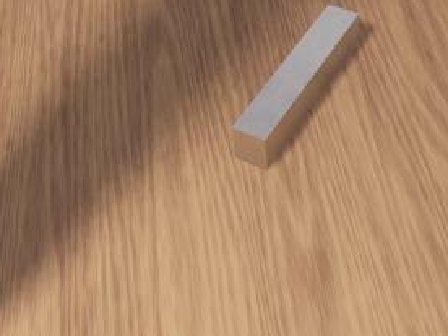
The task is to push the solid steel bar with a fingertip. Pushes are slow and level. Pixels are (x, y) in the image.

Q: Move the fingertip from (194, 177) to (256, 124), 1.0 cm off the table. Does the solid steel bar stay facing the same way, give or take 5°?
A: Yes.
